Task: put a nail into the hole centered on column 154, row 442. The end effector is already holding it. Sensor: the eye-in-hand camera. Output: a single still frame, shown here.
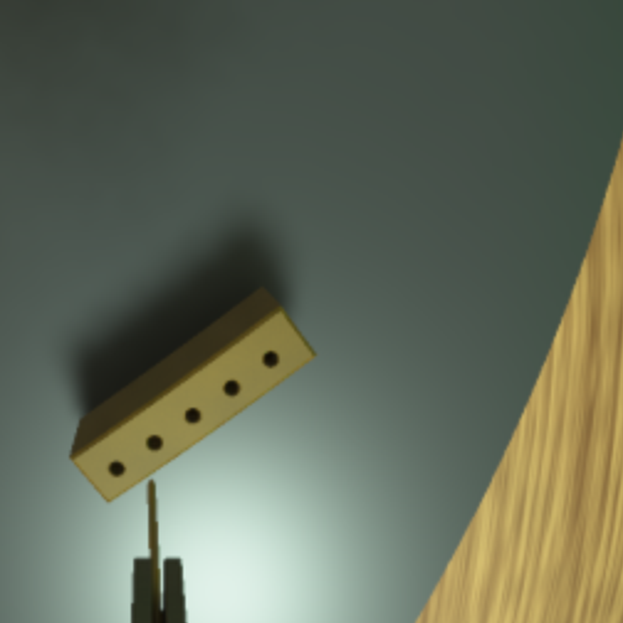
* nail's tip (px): [151, 479]
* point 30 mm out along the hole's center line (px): [155, 479]
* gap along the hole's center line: 44 mm
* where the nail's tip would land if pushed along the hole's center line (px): [150, 425]
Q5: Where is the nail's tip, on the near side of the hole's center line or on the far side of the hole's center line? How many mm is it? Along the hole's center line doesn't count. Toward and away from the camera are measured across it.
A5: near side, 6 mm
